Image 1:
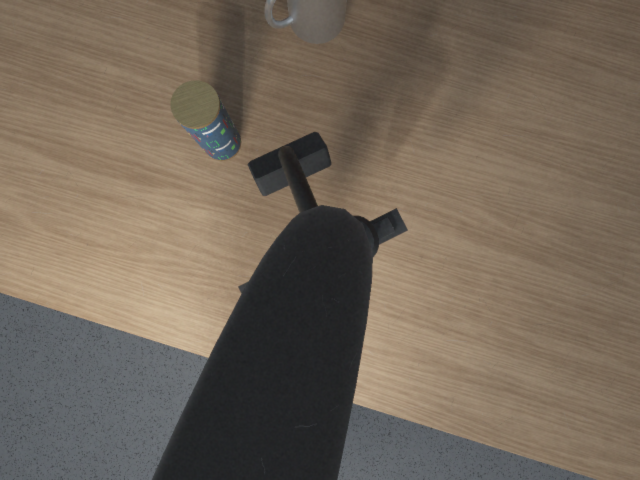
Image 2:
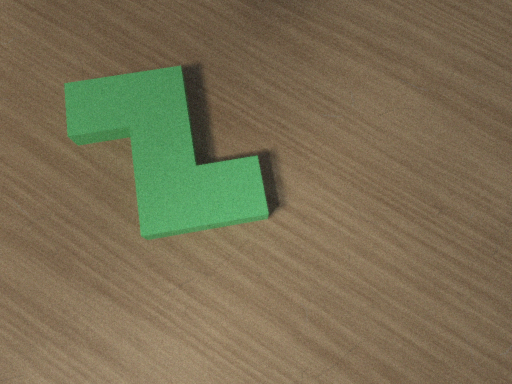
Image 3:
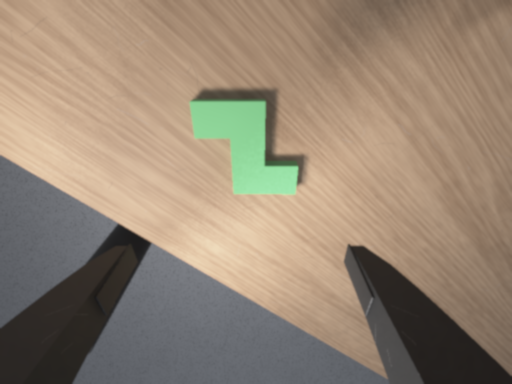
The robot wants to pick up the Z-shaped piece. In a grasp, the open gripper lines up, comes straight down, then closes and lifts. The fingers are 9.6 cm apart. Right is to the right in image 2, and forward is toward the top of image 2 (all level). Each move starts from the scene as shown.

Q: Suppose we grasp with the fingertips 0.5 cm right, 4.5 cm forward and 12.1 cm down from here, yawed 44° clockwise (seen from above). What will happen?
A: It slips out as the fingers close.

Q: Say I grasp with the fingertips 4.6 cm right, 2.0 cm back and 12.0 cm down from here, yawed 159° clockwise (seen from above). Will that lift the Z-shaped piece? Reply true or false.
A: false

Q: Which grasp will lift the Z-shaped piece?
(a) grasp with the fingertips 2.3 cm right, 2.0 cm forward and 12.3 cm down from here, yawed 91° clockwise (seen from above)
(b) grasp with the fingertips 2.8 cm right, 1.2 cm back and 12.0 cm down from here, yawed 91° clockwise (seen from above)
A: (b)
